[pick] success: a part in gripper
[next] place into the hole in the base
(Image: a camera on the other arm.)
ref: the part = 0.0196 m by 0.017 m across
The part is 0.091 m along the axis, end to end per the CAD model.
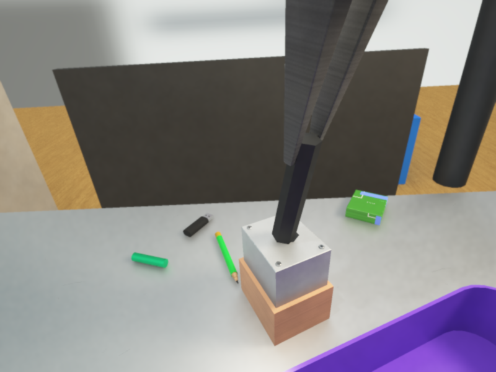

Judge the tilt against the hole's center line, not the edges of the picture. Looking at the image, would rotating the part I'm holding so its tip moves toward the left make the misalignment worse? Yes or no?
Yes
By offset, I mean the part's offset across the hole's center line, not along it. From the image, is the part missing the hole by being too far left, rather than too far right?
Yes
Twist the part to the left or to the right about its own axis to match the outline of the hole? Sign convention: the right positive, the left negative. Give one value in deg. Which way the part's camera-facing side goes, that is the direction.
4
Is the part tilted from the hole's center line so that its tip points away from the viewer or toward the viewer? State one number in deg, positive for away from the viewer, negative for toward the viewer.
6
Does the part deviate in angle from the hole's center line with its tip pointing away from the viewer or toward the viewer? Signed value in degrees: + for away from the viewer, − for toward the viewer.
6
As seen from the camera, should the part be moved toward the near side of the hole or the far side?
far
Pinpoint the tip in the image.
x=283, y=235
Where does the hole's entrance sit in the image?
x=286, y=234
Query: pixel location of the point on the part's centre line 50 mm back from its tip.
x=295, y=188
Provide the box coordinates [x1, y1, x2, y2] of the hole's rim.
[274, 228, 298, 242]
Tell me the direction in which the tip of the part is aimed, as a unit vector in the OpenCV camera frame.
[-0.10, 0.80, 0.59]
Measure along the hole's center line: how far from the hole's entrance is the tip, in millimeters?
3 mm
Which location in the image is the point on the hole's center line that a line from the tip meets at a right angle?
x=286, y=232
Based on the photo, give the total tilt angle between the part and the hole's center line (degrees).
11°
